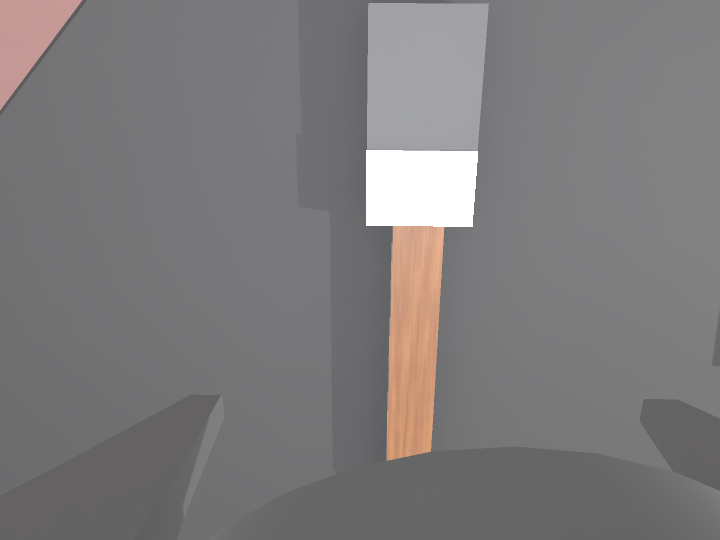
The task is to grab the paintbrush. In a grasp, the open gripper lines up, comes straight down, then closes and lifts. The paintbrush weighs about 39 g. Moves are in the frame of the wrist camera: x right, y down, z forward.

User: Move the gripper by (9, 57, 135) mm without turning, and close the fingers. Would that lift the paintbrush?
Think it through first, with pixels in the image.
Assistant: Open fingertips: (320, 462) and (503, 464)
Their height above the table: 4 mm
Way in: clear.
The fingers overlap it by 8 mm from their tips.
Width at the pads: 17 mm
Once gripped, the pads press on it head-on.
Weight: about 39 g
Center of mass: (416, 244), 99 mm horizontally from the middle of where it's gripped
The pads can hold that.
Answer: Yes
